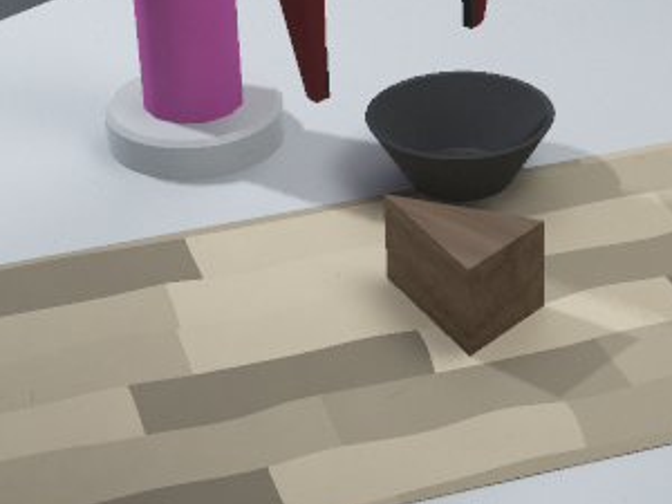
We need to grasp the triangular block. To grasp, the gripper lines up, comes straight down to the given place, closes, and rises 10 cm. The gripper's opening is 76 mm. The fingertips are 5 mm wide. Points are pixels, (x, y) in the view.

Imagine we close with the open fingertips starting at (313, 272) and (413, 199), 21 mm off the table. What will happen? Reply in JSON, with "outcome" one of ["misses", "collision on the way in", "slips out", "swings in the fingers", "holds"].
{"outcome": "misses"}
